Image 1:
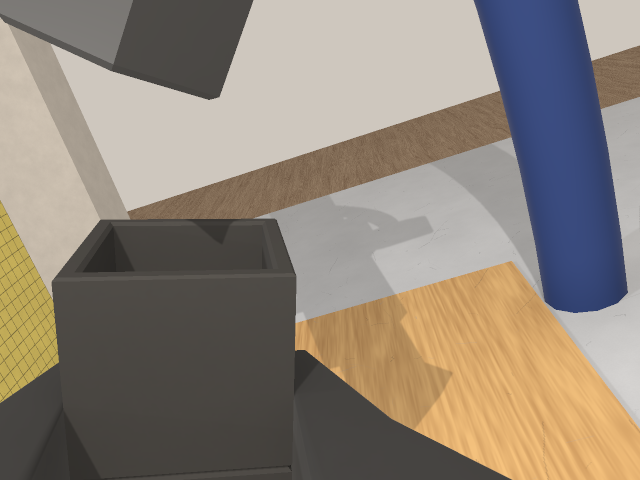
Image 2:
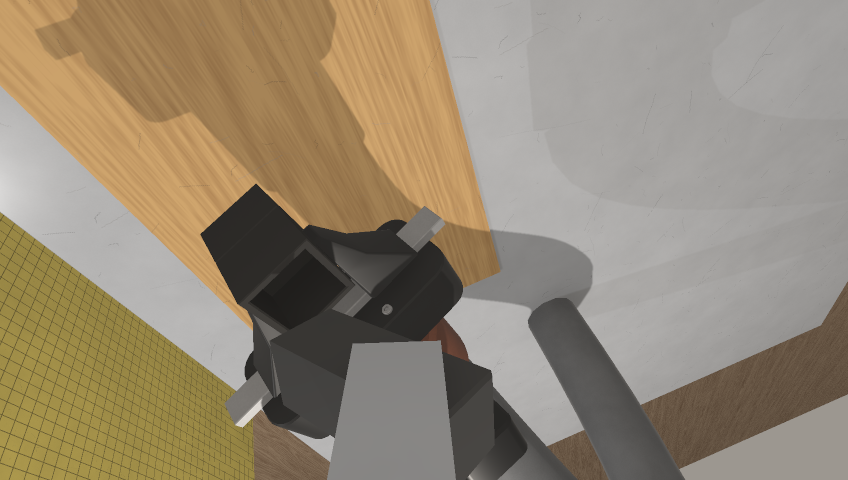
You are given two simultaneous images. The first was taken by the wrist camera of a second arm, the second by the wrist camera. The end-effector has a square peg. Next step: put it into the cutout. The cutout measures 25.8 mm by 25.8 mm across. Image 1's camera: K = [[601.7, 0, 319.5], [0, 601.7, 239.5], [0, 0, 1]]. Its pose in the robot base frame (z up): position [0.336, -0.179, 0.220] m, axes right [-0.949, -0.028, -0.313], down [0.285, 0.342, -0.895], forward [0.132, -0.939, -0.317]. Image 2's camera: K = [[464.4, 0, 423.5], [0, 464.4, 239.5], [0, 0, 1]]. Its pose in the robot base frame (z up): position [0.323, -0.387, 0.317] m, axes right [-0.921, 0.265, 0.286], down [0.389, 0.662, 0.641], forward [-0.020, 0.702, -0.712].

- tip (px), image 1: (113, 63)
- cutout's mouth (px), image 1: (184, 242)
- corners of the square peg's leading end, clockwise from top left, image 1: (4, 22), (114, 58), (209, 100), (111, 71)
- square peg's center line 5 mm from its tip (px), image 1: (123, 30)
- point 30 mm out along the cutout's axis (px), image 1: (178, 41)
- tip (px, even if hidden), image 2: (305, 354)
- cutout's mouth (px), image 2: (301, 294)
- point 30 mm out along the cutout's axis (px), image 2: (336, 341)
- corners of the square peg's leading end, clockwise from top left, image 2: (271, 341), (326, 311), (335, 365), (283, 399)
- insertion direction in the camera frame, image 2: [-0.56, -0.42, 0.71]
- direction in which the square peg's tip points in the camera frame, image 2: [-0.77, -0.16, 0.62]
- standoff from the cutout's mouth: 26.6 mm
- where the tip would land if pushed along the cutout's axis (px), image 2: (277, 309)
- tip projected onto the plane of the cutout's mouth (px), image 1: (123, 238)

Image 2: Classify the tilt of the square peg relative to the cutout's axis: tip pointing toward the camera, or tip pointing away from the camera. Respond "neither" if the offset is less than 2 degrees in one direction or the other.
away

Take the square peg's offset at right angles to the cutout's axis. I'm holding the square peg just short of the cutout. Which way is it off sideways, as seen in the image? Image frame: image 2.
Left.

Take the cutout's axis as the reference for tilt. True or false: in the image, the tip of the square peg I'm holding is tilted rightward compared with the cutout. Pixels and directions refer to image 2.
False

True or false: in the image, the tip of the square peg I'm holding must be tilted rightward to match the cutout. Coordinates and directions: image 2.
True

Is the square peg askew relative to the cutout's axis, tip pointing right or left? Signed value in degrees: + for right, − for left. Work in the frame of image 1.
-20

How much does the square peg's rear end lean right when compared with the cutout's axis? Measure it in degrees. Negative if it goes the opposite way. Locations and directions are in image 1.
+20
